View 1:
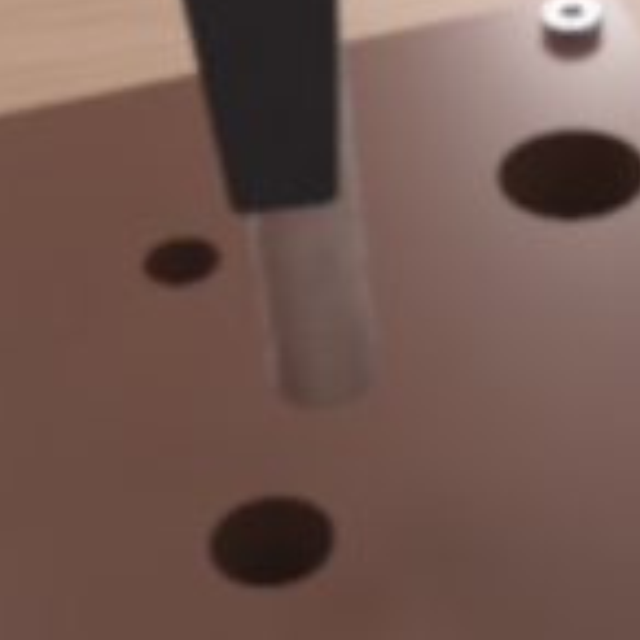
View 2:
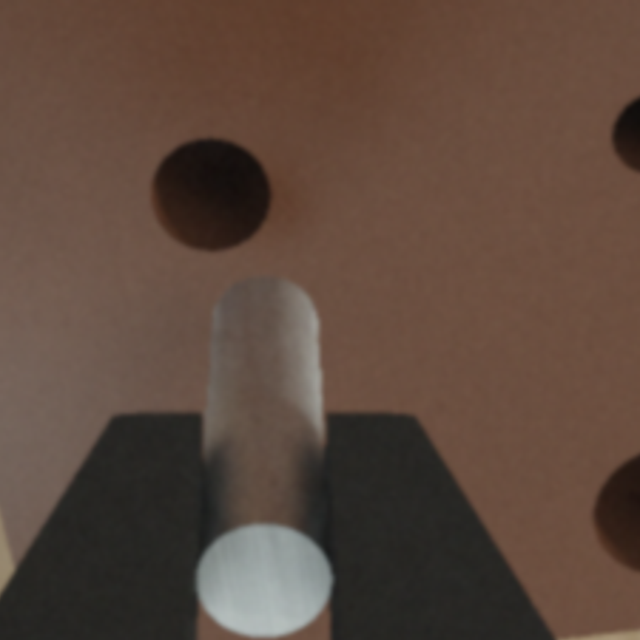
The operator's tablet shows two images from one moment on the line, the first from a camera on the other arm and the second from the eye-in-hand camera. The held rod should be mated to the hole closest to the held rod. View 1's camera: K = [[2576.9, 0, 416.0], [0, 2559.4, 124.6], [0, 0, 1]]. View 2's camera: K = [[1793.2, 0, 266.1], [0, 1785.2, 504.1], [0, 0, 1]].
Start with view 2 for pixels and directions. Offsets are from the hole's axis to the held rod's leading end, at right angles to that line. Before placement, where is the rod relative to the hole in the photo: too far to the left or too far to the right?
It's too far to the right.
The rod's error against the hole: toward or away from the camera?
Away
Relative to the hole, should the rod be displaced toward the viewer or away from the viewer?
Toward the viewer
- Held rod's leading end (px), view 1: (324, 373)
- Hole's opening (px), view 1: (272, 541)
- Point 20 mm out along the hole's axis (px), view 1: (243, 344)
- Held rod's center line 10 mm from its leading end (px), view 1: (311, 270)
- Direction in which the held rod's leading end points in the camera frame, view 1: [0.07, 0.80, 0.59]
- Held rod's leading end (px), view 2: (264, 323)
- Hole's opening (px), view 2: (210, 195)
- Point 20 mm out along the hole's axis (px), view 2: (203, 299)
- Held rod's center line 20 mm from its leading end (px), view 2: (264, 452)
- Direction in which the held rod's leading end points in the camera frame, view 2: [0.00, -0.52, 0.85]
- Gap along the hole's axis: 12.4 mm
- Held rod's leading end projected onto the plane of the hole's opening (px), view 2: (264, 258)
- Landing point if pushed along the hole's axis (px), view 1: (339, 491)
